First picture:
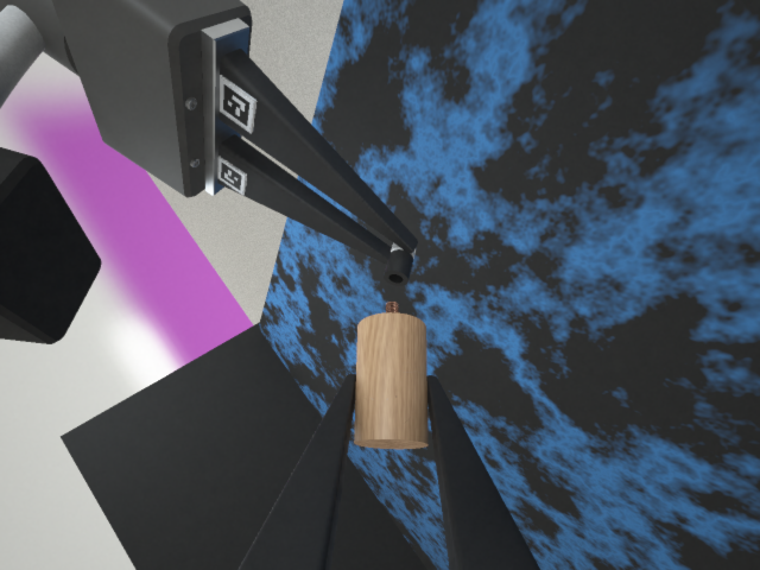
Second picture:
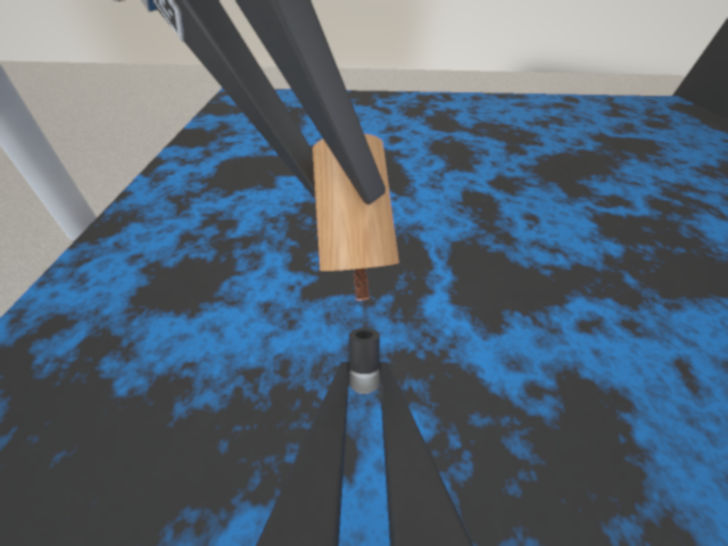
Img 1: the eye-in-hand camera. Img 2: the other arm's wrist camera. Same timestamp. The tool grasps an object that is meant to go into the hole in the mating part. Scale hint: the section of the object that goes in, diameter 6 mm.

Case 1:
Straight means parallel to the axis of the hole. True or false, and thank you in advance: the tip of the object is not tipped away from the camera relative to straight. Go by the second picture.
True

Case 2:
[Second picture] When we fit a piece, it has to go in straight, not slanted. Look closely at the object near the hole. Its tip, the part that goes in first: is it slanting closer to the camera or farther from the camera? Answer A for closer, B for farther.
A

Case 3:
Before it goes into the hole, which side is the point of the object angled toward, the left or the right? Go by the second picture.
It's angled toward the right.

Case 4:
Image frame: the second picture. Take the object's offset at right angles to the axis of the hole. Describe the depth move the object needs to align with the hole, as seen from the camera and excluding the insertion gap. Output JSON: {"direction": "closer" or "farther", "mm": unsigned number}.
{"direction": "closer", "mm": 1}

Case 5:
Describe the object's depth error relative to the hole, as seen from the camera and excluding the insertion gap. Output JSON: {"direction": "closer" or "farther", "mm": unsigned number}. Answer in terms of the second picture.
{"direction": "farther", "mm": 1}

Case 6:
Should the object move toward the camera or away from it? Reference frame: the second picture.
toward
